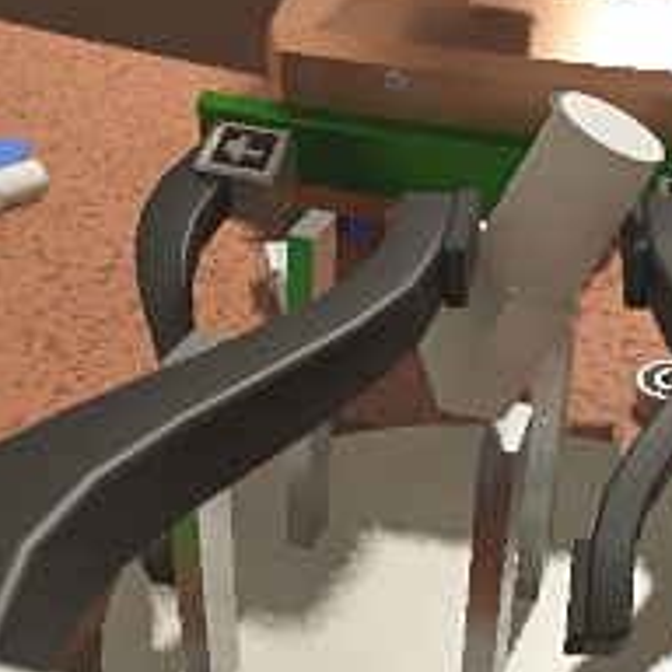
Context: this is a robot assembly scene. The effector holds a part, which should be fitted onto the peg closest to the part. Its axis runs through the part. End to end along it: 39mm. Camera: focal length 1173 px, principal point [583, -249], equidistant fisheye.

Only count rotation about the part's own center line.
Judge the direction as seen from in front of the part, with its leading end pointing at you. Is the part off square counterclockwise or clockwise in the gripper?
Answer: clockwise
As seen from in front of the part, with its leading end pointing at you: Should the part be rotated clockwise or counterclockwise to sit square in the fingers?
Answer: counterclockwise
